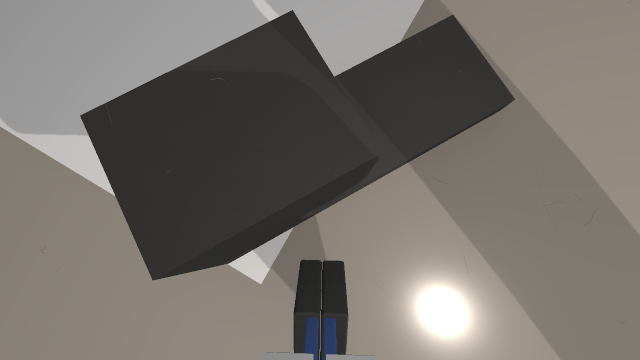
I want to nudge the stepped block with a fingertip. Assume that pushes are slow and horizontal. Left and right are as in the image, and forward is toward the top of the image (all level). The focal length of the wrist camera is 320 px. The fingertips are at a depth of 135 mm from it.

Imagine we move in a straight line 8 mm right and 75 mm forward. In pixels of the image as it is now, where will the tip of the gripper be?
[339, 116]

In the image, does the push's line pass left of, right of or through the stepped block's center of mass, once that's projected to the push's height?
Right of it

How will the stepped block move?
It slides, and turns counterclockwise by about 30° (seen from above).

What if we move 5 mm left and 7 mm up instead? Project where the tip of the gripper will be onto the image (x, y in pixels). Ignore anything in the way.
[307, 287]

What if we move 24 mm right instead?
[378, 285]
